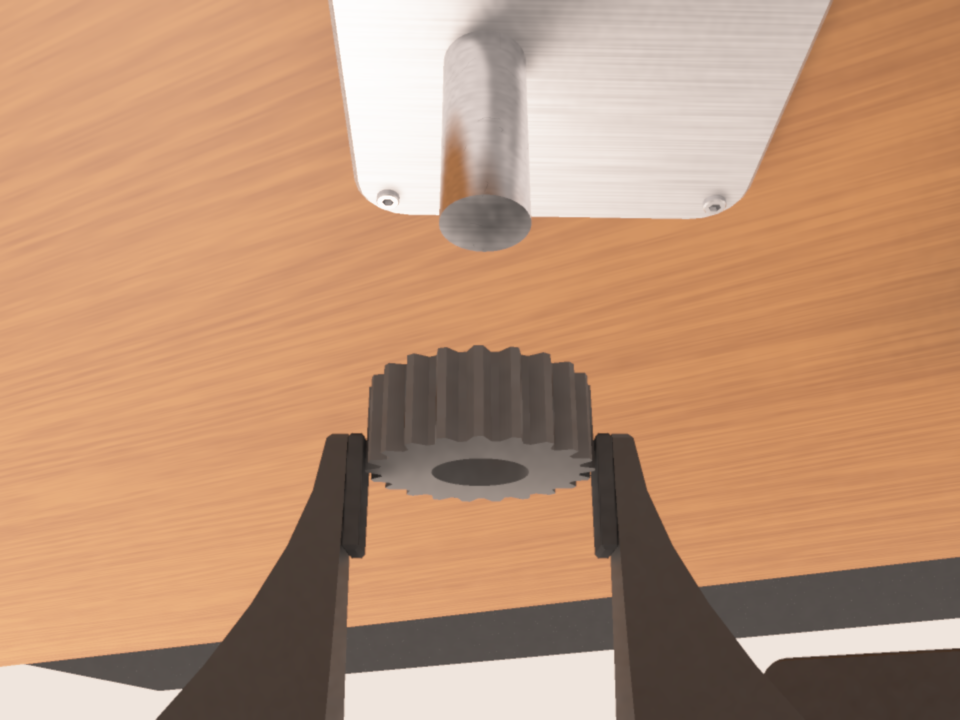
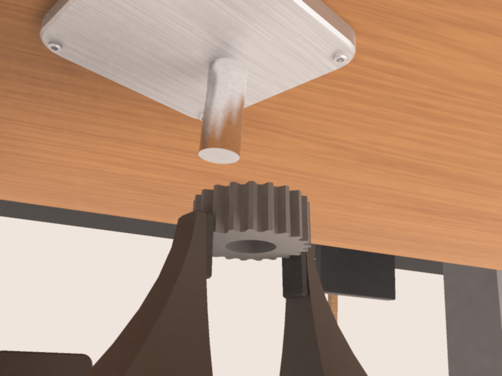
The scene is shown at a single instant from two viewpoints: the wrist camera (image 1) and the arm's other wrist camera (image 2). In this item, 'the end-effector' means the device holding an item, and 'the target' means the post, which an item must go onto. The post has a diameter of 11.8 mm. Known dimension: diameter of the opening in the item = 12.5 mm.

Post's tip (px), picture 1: [485, 224]
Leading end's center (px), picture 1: [479, 390]
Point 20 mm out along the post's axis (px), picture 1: [485, 361]
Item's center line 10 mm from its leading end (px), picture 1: [480, 462]
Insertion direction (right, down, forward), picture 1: [0.00, -0.87, 0.48]
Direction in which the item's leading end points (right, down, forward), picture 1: [0.00, -0.92, 0.40]
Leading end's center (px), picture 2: [251, 203]
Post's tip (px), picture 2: [219, 156]
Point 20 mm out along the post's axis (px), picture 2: [212, 224]
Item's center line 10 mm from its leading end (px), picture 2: [250, 241]
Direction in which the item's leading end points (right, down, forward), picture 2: [0.01, -0.93, 0.38]
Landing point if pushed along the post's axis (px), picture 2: [256, 144]
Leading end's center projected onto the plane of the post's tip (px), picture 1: [479, 288]

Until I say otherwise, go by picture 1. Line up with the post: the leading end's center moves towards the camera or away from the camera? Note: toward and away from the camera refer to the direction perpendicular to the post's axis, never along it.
Towards

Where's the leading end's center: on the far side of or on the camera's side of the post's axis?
Far side

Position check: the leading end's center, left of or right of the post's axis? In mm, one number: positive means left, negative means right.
1

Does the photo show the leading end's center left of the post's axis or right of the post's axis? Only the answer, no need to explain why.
Left

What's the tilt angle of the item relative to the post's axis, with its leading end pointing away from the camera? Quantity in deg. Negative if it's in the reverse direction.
-5

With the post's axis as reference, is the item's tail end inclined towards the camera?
No
